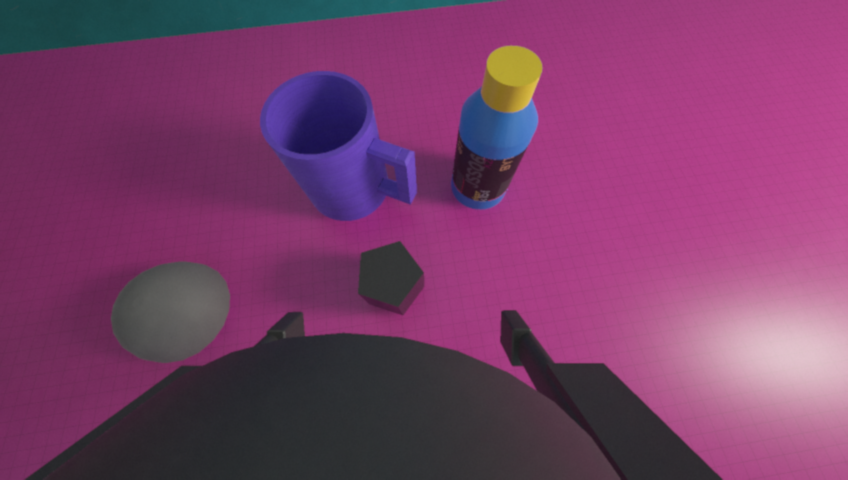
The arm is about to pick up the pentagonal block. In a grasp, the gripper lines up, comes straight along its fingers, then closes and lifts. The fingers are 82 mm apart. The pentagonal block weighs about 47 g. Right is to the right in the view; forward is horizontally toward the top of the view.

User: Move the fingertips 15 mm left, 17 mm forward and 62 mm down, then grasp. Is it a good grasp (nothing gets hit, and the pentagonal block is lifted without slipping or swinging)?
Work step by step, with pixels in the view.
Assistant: Open fingertips: [320, 309] and [451, 308]
Their height above the table: 37 mm
Way in: clear.
The fingers overlap it by 4 mm from their tips.
They meet a corner or a slope.
That's too steep for friction to hold.
Answer: No
